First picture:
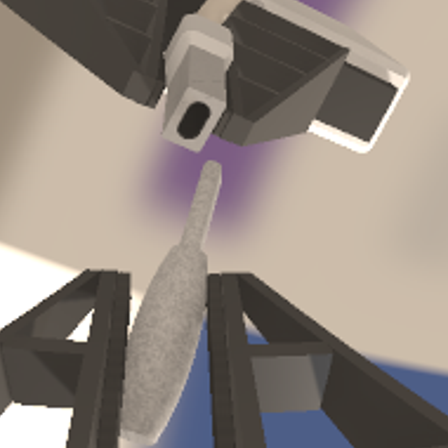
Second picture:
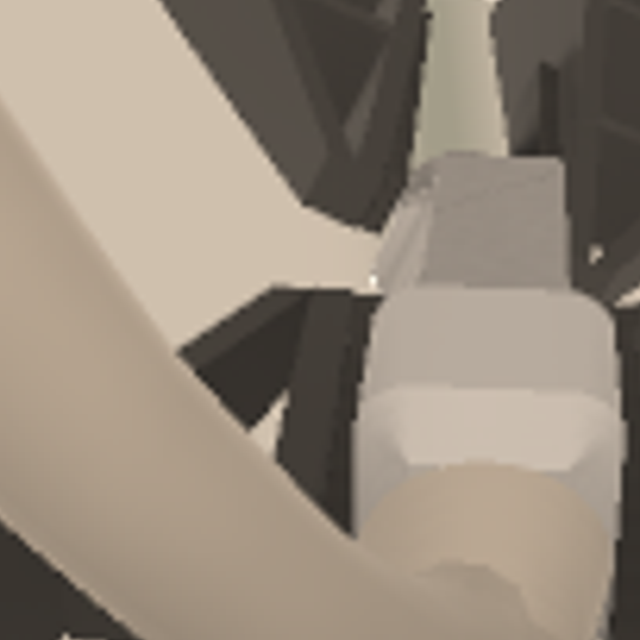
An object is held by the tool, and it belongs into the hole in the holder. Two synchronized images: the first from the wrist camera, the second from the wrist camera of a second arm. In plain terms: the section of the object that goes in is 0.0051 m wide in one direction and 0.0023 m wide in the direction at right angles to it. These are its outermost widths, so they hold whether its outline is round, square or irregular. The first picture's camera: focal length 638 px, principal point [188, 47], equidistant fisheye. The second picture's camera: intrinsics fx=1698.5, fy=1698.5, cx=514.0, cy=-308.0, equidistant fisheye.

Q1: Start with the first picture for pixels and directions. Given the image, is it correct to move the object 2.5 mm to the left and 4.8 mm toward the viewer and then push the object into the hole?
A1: No. Swing the object's back end 12.7 degrees to the right and 16.7 degrees toward the viewer, pivoting on its leading end. Roll it 23.8 degrees clockwise, as seen from its back end. Then make that move, and push it straight in.
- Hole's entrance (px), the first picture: [193, 120]
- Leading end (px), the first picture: [212, 172]
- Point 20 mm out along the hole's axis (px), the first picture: [190, 219]
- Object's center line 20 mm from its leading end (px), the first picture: [171, 312]
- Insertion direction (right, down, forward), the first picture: [0.03, -0.40, 0.92]
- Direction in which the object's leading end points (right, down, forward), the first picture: [0.24, -0.63, 0.74]
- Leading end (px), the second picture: [406, 250]
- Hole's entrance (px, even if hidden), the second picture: [497, 240]
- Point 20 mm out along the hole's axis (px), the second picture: [503, 81]
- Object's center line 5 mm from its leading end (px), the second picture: [419, 240]
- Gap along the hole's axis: 4.9 mm
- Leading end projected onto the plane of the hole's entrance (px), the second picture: [399, 298]
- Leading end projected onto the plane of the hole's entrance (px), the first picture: [212, 151]
